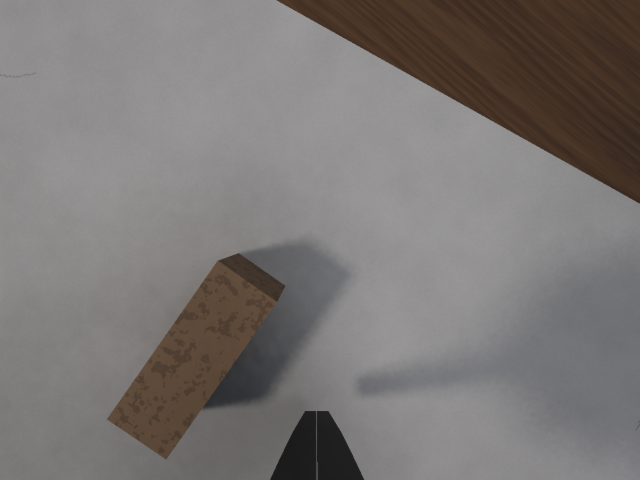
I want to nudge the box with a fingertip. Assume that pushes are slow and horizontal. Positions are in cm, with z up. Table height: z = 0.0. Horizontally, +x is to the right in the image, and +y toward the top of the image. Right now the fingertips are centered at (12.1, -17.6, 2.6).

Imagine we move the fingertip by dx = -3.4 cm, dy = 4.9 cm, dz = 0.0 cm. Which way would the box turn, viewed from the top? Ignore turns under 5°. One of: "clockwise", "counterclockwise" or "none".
counterclockwise

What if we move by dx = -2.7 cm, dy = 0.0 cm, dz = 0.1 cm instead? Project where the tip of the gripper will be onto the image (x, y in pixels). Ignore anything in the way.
(243, 421)
